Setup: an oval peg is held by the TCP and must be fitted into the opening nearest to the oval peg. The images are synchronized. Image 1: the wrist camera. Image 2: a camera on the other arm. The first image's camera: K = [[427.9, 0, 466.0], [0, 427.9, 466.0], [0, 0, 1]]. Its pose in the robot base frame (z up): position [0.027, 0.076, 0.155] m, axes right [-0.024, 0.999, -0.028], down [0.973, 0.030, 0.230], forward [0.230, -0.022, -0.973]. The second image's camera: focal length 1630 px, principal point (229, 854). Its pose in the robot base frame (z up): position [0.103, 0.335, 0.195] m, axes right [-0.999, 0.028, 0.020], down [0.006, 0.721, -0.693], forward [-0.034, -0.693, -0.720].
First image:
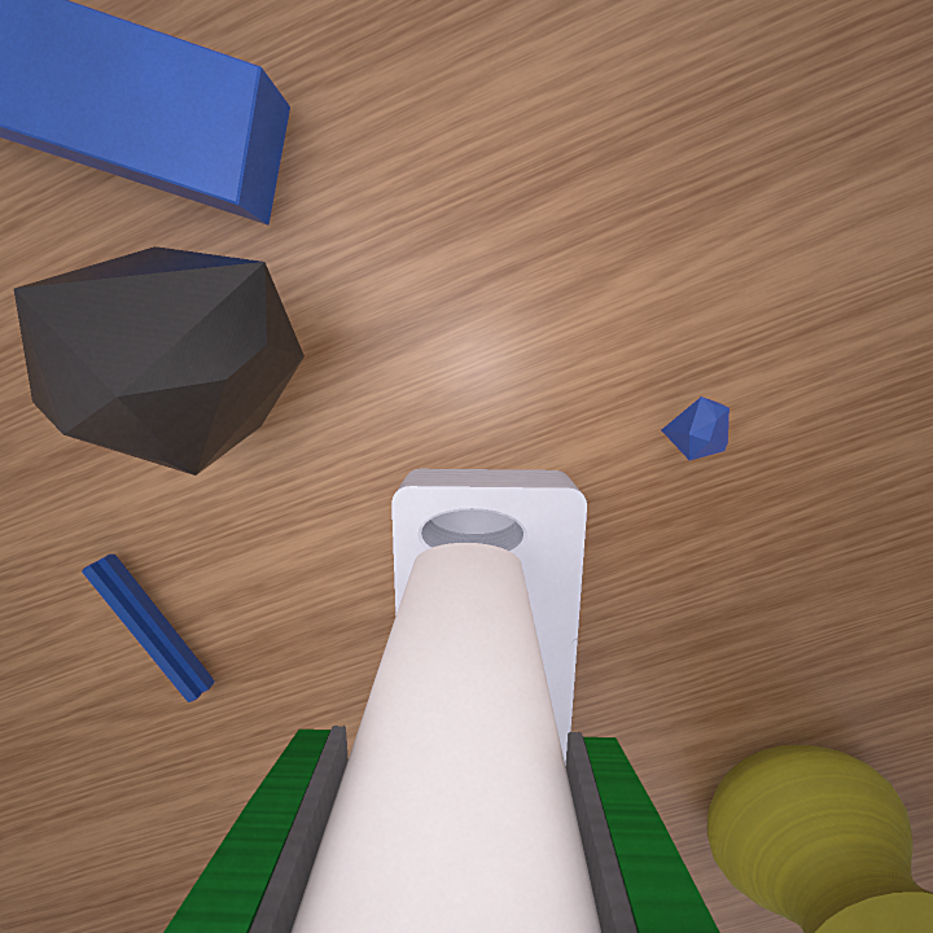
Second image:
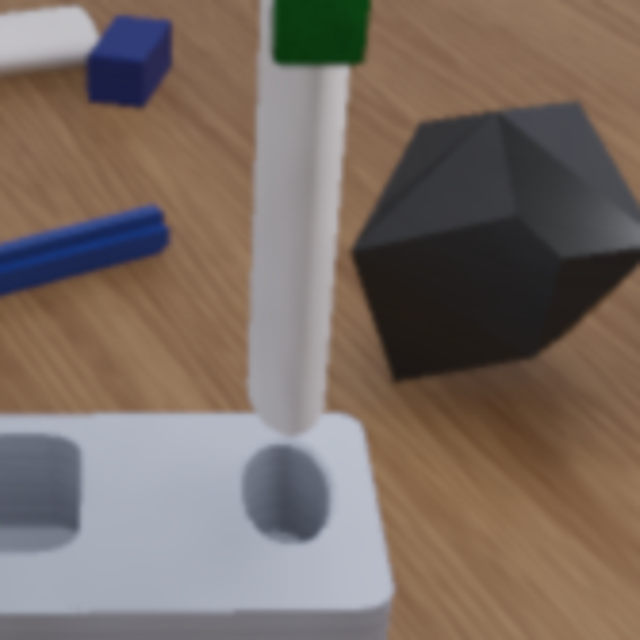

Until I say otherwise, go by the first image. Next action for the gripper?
It's lined up and straight, so push it straight in.

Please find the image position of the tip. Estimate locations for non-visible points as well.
(467, 564)

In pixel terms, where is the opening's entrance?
(472, 535)

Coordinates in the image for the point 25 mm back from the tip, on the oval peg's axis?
(464, 614)

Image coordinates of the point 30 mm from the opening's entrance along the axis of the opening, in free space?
(470, 579)

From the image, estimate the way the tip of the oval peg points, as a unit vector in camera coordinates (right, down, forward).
[0.03, -0.23, 0.97]

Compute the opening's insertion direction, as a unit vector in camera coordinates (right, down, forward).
[0.03, -0.23, 0.97]

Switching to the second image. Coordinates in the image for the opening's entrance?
(285, 488)

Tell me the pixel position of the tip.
(285, 389)

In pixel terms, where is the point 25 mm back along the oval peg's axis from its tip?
(293, 255)

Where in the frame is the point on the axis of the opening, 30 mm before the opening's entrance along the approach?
(293, 340)

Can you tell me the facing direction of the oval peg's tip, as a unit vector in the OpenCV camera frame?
[-0.02, 0.69, 0.72]

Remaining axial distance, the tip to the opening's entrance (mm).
19.8 mm

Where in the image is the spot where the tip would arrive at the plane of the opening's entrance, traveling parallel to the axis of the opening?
(281, 485)

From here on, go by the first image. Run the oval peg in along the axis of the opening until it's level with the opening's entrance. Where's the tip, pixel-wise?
(469, 537)
